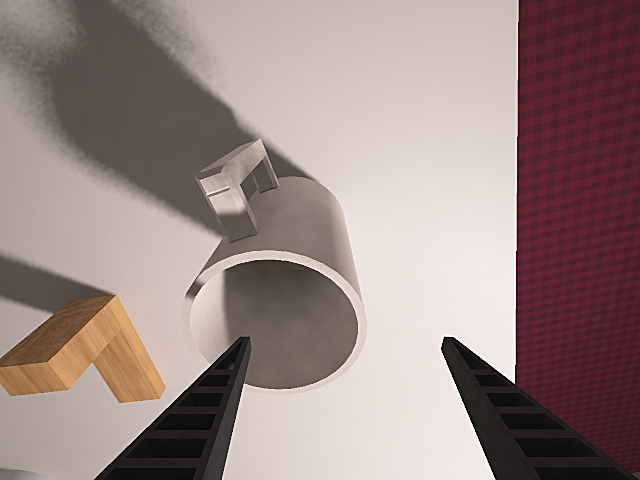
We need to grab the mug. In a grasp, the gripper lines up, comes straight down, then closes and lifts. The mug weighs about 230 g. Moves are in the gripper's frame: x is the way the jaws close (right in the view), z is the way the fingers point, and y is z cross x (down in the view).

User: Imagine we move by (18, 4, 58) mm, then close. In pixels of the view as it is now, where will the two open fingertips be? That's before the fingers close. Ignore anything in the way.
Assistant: (308, 267) and (433, 267)

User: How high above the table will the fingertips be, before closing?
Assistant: 59 mm

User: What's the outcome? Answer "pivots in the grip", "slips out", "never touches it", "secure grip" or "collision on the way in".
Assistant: secure grip
